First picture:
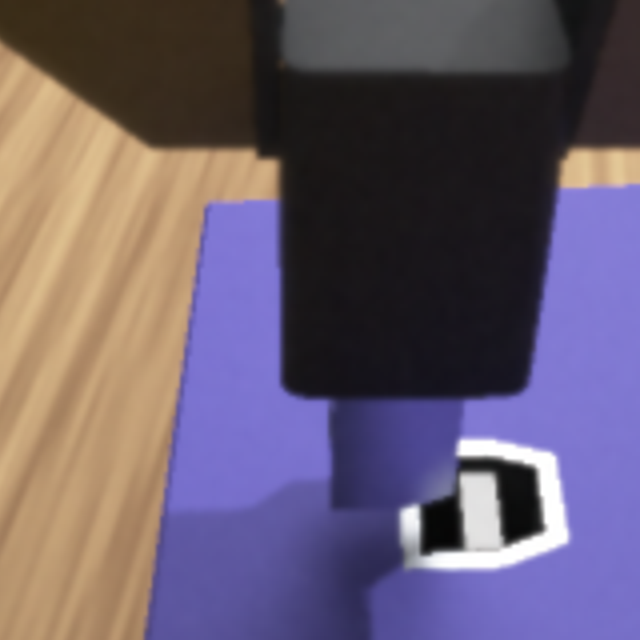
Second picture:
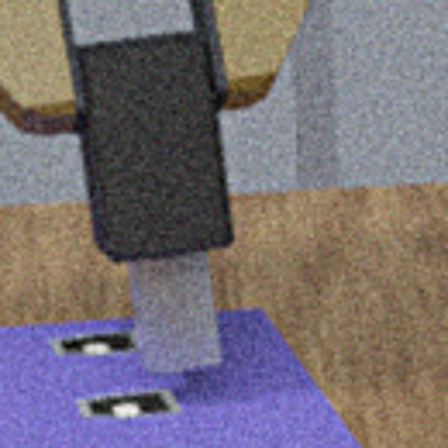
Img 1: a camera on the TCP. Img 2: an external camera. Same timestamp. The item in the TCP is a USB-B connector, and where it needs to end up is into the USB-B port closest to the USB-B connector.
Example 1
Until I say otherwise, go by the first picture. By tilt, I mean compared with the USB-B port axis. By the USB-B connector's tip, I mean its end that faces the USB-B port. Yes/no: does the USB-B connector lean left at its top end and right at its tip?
no
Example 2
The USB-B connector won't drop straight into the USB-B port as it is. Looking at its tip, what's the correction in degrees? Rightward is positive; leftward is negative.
+4°
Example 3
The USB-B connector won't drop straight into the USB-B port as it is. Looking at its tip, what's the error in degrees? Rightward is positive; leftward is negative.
-4°
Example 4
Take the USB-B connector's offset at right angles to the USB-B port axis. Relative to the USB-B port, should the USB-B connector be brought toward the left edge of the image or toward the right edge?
It should be brought toward the right edge.
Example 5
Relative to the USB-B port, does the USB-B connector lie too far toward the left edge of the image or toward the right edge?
It lies too far toward the left edge.
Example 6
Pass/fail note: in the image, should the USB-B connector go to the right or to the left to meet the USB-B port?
To the right
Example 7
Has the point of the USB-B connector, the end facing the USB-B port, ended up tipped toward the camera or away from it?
Away from it
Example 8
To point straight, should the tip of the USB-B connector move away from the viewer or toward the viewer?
toward
